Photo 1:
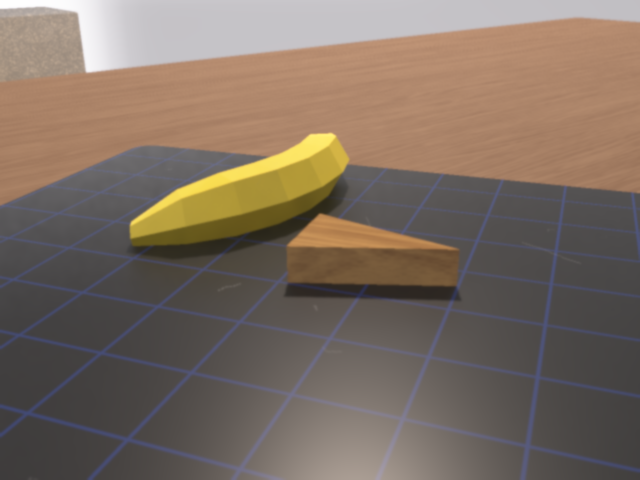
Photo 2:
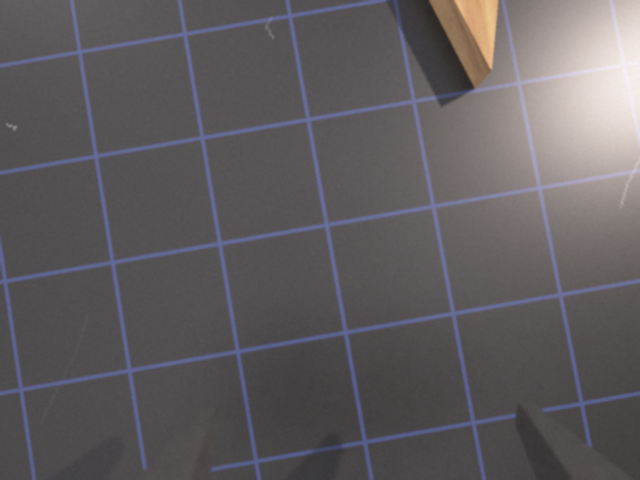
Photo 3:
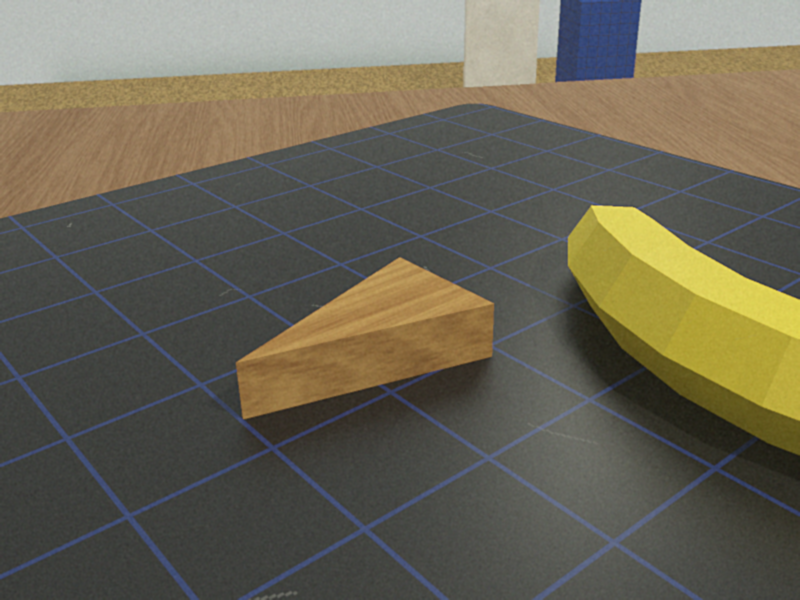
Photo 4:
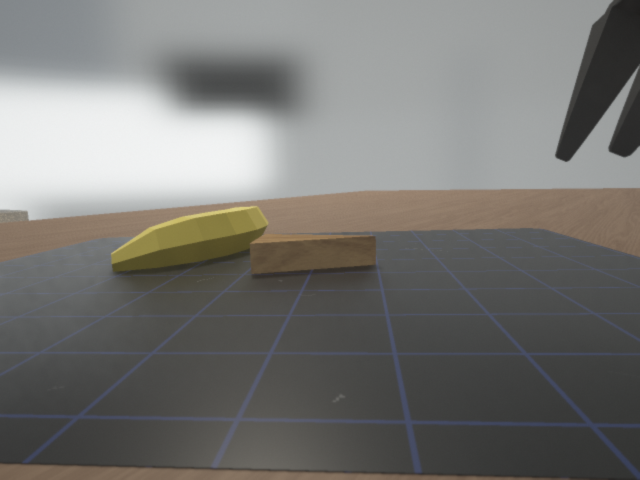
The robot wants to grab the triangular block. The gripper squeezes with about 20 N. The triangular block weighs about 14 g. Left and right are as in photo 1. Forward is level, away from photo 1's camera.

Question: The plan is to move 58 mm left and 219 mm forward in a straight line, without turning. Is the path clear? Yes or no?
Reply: Yes
